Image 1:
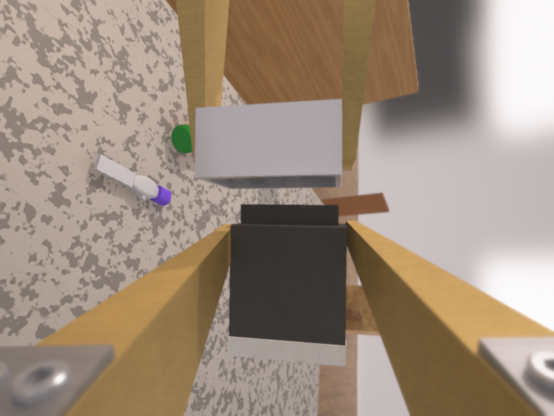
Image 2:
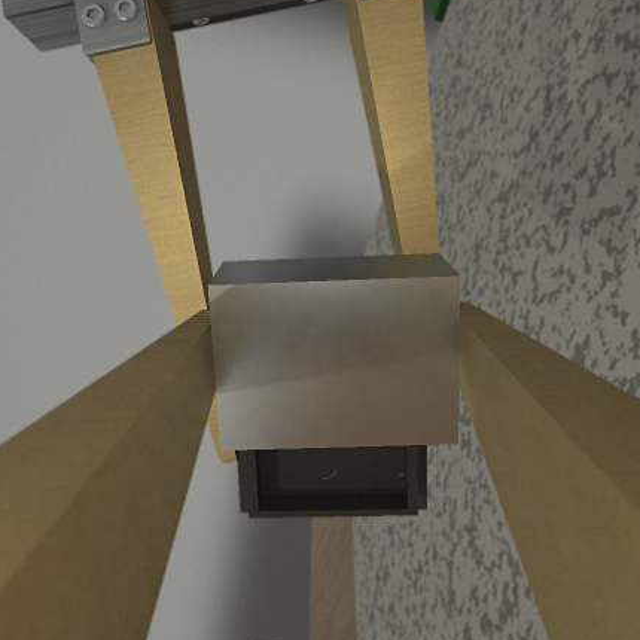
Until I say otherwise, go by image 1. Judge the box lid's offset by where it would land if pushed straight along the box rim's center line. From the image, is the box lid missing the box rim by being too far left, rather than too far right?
Yes

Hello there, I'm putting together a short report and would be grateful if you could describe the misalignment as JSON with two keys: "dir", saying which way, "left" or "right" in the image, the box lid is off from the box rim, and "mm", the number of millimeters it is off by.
{"dir": "left", "mm": 7}

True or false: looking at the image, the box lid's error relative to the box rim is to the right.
False

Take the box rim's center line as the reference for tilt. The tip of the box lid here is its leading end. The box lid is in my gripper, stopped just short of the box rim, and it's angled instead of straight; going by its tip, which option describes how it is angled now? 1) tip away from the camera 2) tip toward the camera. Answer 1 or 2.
2

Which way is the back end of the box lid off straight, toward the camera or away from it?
Away from the camera, by 2°.

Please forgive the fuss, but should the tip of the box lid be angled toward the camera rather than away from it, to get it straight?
No

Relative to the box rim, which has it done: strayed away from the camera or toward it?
toward

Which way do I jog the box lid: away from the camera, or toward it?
away
